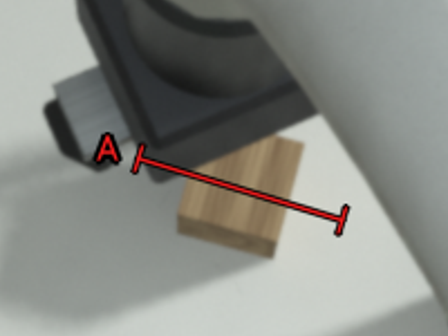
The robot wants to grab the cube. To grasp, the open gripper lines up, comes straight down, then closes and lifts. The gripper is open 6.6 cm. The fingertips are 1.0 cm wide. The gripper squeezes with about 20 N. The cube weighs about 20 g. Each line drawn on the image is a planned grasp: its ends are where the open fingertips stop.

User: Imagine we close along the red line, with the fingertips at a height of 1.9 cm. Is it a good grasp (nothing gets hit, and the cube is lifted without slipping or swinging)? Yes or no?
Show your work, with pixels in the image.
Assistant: Open fingertips: (138, 158) and (342, 220)
Way in: clear.
The fingers overlap it by 1.3 cm from their tips.
Width at the pads: 3.1 cm
Once gripped, the pads press on it head-on.
Weight: about 20 g
Center of mass: (239, 188), 0.1 cm horizontally from the middle of where it's gripped
The pads can hold that.
Answer: Yes
